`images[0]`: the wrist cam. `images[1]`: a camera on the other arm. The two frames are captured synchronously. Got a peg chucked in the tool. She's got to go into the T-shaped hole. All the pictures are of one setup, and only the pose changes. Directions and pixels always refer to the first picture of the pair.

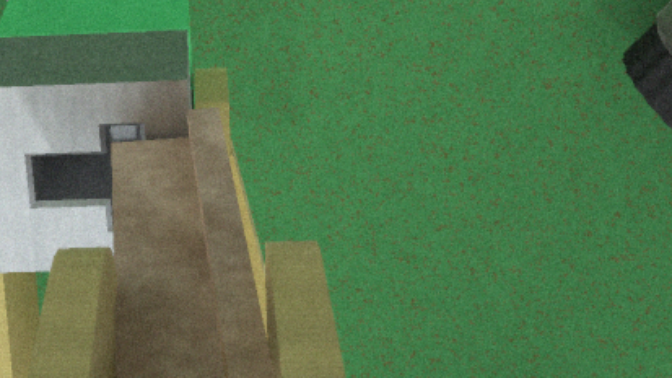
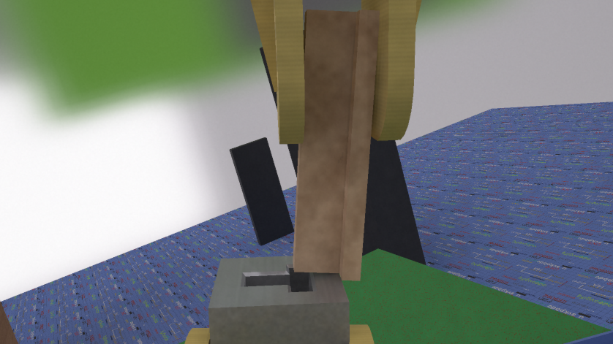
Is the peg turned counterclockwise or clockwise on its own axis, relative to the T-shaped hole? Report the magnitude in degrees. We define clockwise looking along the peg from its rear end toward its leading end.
0.0 deg

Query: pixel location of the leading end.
(166, 159)

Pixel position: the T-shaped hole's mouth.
(87, 179)

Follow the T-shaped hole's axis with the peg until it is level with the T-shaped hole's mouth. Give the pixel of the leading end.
(167, 156)

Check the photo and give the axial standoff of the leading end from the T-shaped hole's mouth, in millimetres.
0.6 mm

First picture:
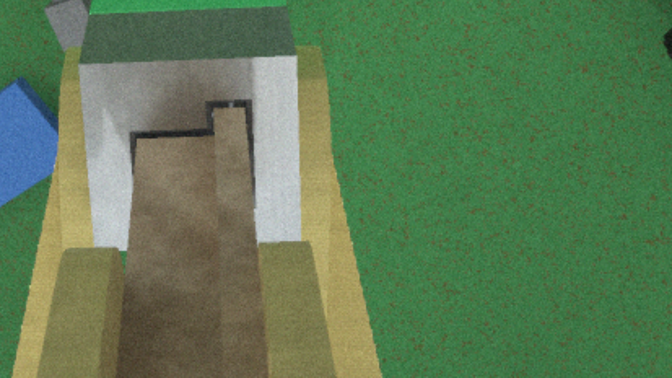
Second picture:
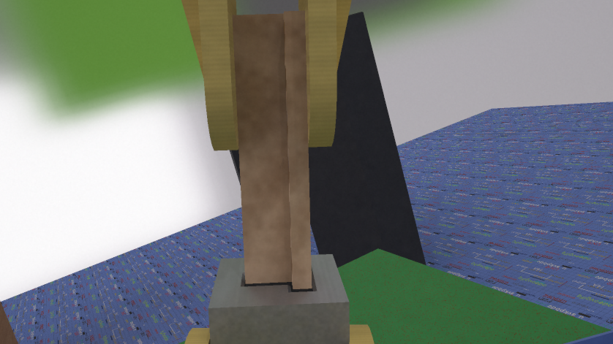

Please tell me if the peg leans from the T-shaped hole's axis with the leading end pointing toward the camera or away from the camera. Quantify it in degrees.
0.0 deg

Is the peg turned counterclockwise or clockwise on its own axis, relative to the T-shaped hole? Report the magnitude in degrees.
0.0 deg

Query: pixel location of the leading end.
(192, 157)

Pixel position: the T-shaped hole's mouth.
(192, 156)

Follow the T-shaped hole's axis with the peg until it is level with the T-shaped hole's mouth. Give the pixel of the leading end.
(192, 156)

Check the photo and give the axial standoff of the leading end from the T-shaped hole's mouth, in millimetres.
0.1 mm

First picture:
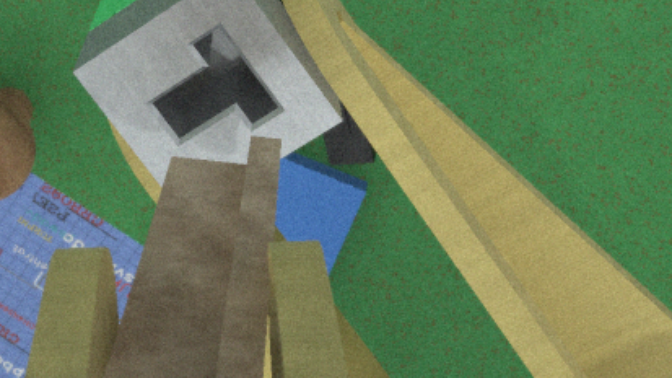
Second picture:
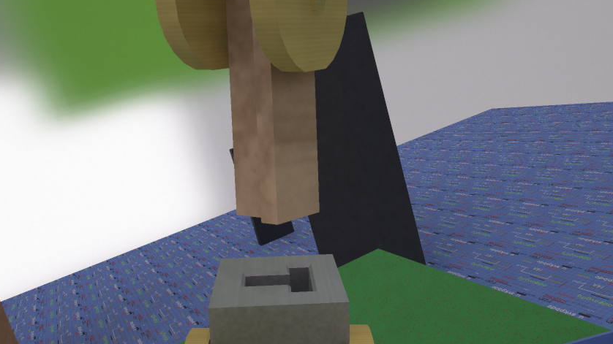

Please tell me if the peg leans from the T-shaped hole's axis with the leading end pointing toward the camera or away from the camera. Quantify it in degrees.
away, 3.5 deg

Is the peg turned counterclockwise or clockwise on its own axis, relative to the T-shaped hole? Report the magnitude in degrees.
clockwise, 38.9 deg

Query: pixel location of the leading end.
(223, 183)

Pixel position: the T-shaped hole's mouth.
(206, 96)

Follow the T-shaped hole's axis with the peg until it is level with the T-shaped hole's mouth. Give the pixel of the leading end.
(226, 130)

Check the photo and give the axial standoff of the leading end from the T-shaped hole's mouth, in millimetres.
12.0 mm

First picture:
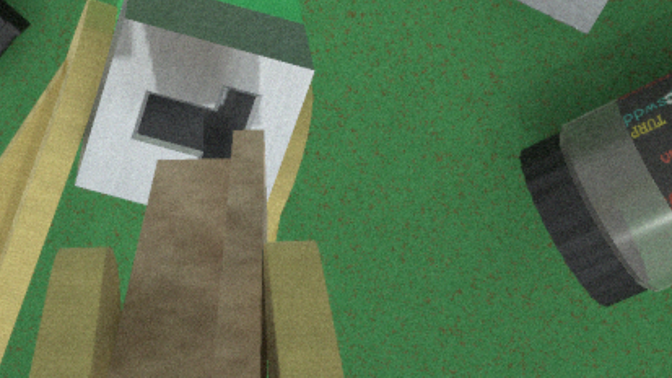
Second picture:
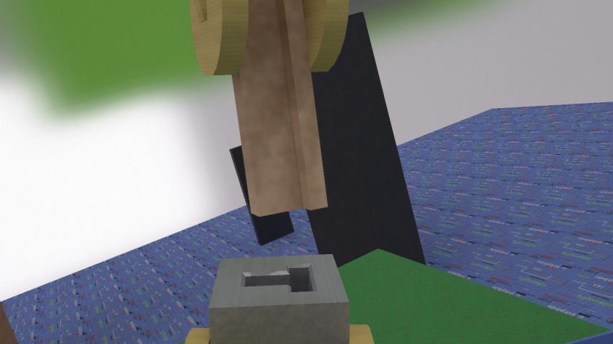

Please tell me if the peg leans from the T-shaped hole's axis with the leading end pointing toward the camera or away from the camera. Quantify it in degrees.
away, 6.4 deg

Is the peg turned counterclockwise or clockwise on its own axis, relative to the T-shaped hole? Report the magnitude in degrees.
counterclockwise, 19.3 deg

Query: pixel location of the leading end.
(212, 181)

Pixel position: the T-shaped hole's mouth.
(192, 129)

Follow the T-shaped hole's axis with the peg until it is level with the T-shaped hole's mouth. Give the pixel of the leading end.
(210, 124)

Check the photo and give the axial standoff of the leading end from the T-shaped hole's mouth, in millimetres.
11.4 mm

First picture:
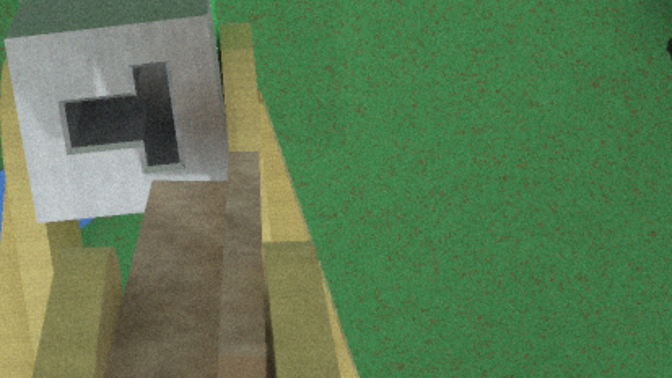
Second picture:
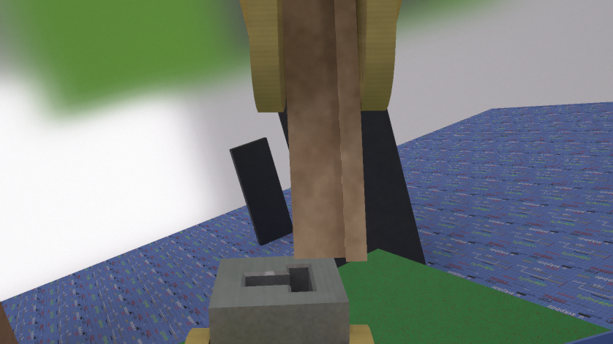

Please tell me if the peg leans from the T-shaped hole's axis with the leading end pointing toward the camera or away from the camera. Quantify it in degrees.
away, 8.5 deg

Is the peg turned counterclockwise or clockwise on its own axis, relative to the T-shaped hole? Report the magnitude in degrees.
clockwise, 6.4 deg

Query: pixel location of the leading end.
(205, 203)

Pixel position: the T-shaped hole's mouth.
(119, 122)

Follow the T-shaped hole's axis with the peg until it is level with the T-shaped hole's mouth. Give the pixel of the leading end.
(206, 174)

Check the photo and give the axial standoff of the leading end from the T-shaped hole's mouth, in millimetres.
6.1 mm
